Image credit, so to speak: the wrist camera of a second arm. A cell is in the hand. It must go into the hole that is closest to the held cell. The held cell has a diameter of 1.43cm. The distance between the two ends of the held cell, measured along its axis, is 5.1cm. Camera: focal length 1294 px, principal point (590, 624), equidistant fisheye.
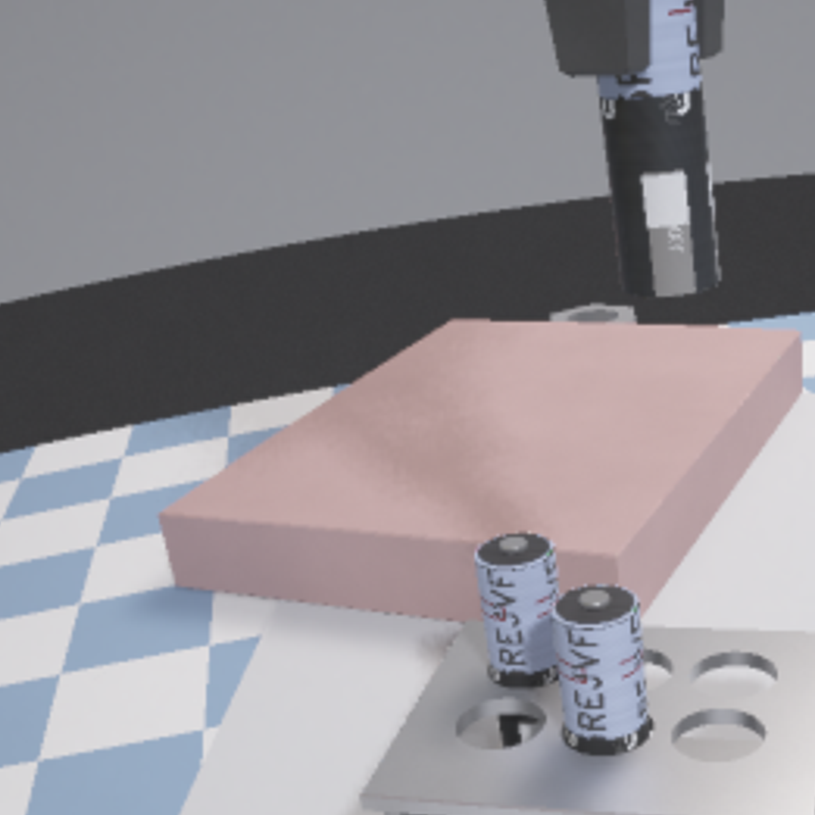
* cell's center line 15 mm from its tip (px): (660, 184)
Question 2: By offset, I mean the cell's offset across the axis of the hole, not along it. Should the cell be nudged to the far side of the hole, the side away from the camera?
No
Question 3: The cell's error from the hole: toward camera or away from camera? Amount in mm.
Away from camera, 4.1 mm.
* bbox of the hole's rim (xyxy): [670, 708, 765, 762]
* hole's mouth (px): (718, 734)
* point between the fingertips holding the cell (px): (645, 66)
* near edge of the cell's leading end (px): (671, 298)
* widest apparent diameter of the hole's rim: 95 px
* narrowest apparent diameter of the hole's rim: 54 px
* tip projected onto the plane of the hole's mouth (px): (698, 722)
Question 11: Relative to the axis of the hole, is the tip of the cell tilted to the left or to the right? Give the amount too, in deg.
1° right
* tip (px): (670, 285)
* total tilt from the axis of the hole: 2°
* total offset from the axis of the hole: 5.1 mm
